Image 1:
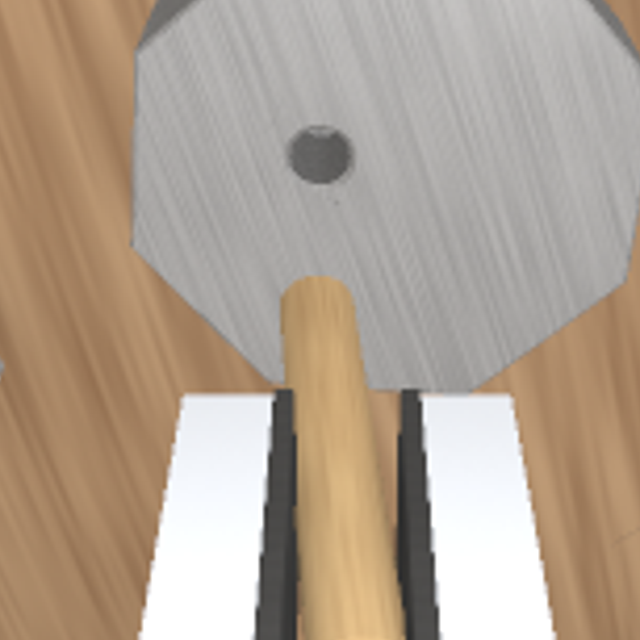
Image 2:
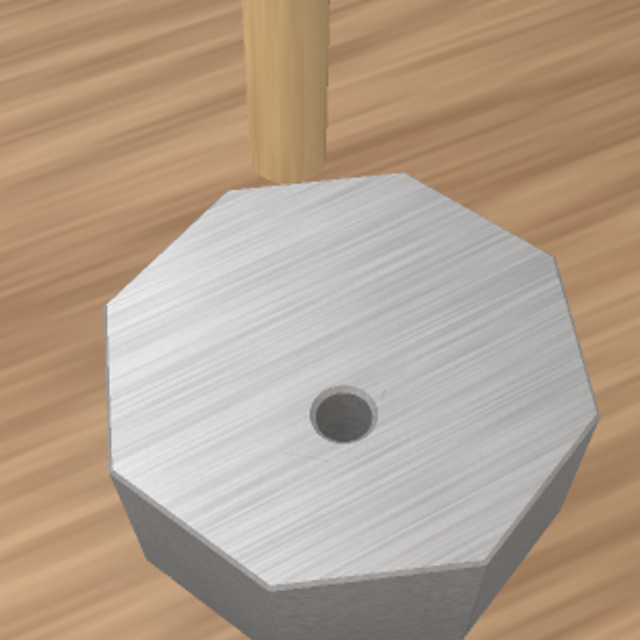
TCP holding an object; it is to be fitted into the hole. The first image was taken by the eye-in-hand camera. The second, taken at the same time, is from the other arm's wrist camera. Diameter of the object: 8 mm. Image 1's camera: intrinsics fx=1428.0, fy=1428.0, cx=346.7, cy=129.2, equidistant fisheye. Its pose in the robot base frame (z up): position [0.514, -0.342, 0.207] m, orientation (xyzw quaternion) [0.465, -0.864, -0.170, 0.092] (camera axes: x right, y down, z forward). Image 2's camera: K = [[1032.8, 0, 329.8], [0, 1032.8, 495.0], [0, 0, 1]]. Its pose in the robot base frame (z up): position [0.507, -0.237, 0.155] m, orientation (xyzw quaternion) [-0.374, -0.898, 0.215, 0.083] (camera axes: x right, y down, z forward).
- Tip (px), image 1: (316, 306)
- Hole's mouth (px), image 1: (319, 159)
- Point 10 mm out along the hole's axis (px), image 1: (318, 188)
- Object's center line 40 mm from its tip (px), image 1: (346, 561)
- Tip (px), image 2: (288, 157)
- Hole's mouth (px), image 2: (343, 414)
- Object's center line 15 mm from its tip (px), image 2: (286, 27)
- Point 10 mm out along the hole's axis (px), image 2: (343, 377)
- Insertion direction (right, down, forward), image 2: [0.01, 0.45, 0.89]
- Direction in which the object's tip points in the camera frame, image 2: [-0.02, 0.53, 0.85]
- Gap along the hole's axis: 53.0 mm
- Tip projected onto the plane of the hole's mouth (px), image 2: (305, 417)
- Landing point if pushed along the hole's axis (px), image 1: (324, 120)
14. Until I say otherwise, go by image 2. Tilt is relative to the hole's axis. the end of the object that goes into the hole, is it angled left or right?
left
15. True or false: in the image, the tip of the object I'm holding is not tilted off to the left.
False
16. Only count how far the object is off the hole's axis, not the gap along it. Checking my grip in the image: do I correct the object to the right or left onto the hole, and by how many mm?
Right, 5.9 mm
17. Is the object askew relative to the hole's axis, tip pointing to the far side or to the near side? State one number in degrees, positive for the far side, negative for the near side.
-5.0
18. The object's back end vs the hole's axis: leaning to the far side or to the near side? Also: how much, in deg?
Far side, 5.0°
